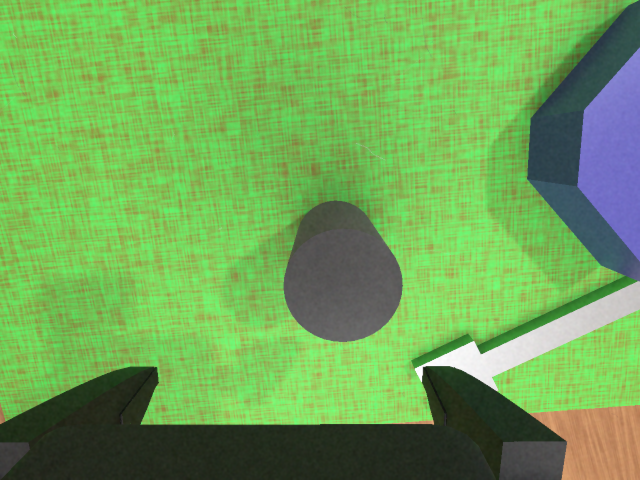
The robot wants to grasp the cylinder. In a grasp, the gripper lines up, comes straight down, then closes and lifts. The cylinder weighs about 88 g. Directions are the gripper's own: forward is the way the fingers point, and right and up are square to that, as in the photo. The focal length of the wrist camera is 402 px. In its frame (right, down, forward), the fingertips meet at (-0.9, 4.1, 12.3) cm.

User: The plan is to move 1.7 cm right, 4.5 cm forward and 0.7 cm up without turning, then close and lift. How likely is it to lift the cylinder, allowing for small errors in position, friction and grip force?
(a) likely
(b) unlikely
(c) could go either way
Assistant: a
